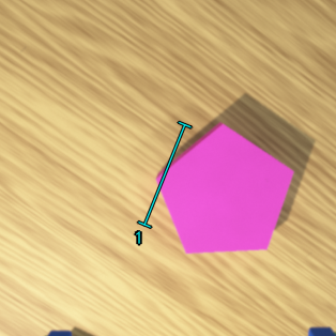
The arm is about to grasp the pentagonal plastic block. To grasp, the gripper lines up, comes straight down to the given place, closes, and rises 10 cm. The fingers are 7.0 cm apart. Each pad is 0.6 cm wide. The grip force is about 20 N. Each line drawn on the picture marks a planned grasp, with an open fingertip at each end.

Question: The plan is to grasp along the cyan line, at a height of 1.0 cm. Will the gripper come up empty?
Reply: Yes
